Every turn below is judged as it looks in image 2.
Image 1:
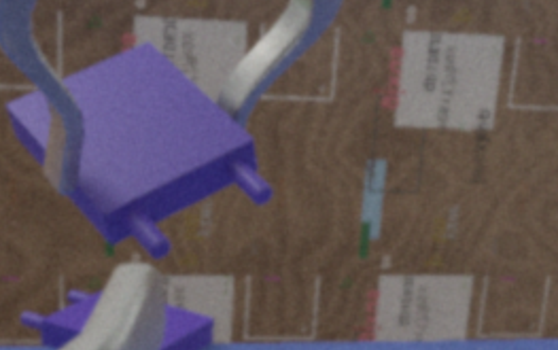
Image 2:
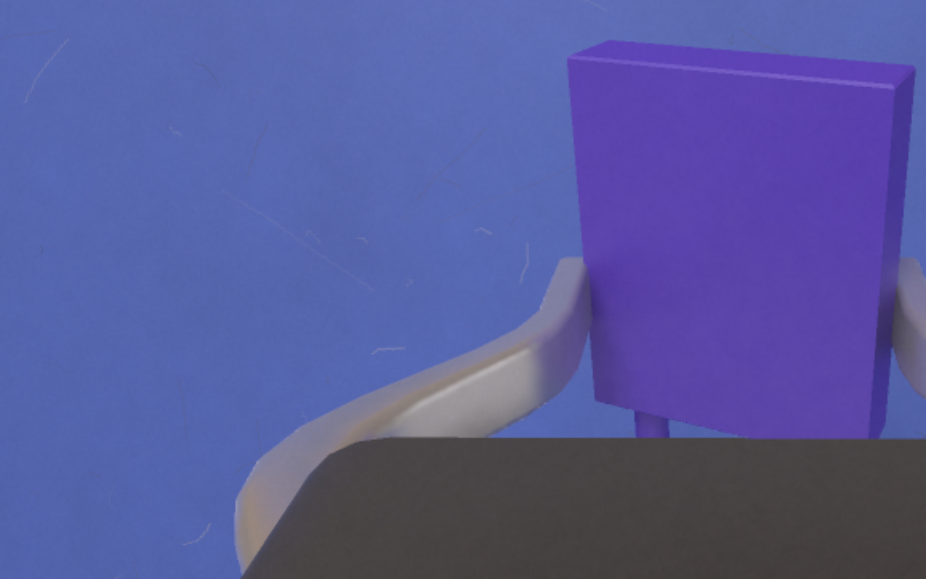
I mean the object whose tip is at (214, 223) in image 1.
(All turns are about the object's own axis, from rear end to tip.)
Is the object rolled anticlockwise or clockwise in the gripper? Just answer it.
Clockwise
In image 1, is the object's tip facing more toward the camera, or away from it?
Toward
